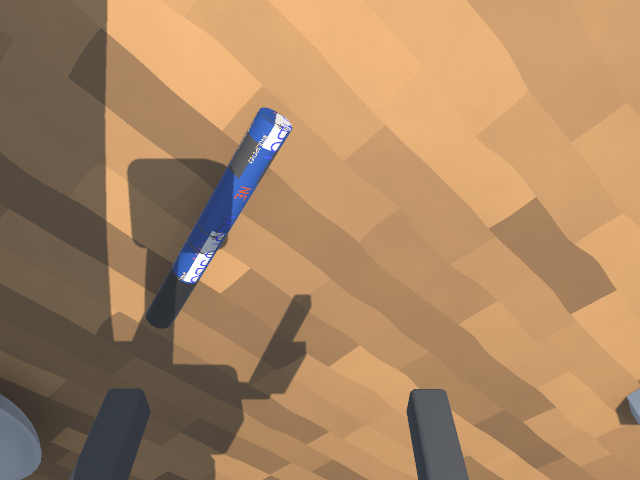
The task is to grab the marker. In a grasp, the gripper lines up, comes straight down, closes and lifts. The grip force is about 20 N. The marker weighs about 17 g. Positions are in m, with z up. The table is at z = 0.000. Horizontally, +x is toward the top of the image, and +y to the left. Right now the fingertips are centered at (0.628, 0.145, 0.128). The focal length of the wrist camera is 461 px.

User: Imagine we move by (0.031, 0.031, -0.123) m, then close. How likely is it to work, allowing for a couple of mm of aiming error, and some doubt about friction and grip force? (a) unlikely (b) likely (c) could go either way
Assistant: a

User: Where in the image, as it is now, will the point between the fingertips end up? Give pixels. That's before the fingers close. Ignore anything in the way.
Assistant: (222, 106)

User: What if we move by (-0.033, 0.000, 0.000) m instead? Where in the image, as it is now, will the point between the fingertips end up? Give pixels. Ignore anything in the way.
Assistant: (284, 467)

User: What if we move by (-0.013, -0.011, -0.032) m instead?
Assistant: (321, 338)

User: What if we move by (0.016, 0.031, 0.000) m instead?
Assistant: (140, 358)
